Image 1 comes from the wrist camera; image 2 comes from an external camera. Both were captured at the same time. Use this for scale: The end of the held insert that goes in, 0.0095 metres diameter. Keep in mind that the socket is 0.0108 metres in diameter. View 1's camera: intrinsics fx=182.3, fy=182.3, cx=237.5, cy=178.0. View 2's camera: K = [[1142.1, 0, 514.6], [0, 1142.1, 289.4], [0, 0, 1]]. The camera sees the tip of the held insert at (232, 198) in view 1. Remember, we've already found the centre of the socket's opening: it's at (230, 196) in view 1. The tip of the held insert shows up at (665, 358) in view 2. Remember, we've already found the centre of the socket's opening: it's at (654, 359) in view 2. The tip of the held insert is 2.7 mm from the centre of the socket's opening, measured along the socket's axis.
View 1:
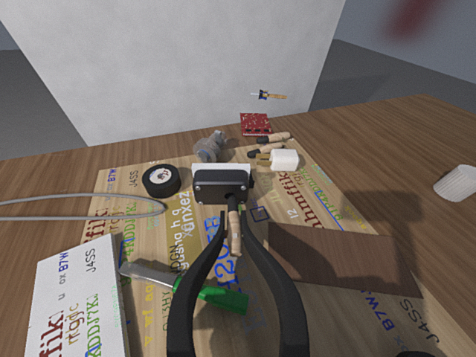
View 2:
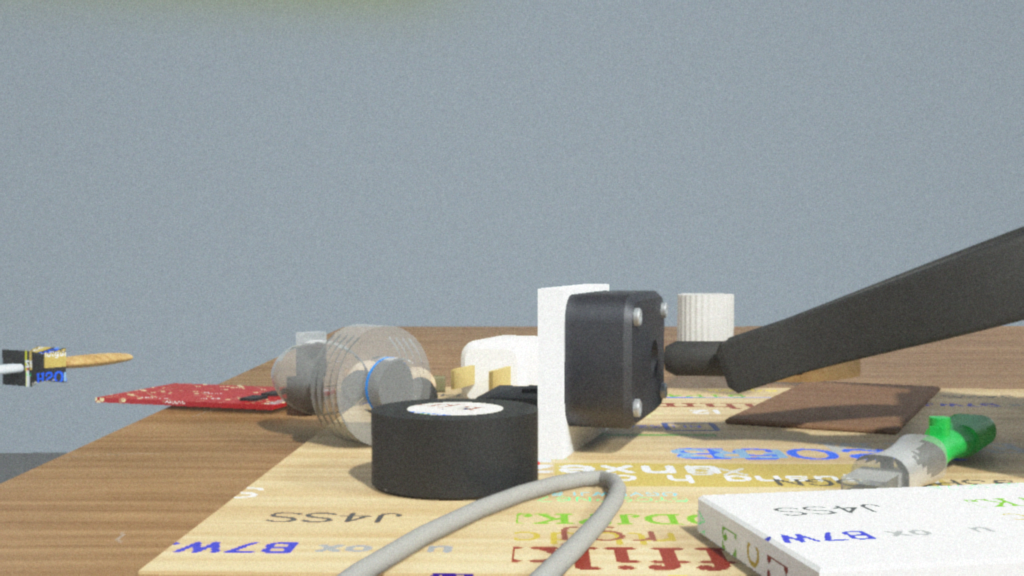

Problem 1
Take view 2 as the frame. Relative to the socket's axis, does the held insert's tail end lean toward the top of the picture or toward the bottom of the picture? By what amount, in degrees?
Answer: up, 1°
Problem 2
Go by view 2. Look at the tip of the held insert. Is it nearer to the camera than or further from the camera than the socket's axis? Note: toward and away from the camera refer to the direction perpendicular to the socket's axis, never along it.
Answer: further
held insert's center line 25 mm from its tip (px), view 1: (233, 223)
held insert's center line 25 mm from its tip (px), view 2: (759, 359)
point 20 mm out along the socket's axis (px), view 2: (729, 361)
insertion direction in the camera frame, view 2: [-0.96, -0.01, 0.29]
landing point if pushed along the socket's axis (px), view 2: (656, 358)
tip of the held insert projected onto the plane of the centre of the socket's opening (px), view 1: (232, 196)
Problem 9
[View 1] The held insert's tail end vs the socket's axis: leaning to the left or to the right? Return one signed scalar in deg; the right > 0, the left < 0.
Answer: 1
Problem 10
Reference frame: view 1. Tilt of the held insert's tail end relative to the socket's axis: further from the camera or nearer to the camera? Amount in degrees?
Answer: nearer, 1°
